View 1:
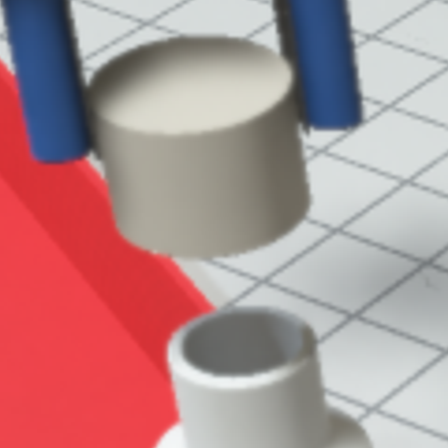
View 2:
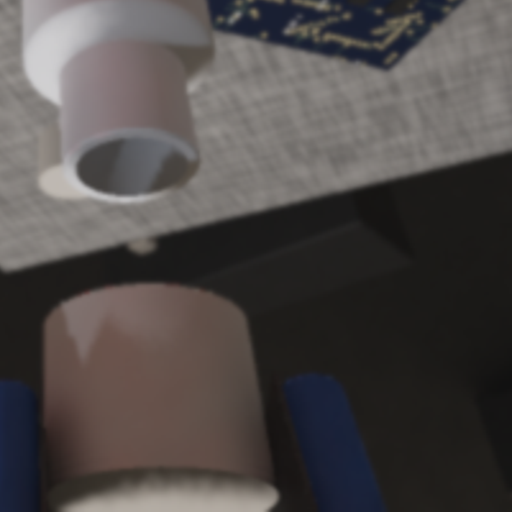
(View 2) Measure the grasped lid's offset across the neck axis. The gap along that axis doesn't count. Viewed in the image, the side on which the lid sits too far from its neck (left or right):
Left

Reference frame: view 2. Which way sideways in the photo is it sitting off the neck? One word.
left

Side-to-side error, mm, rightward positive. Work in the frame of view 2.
-1 mm
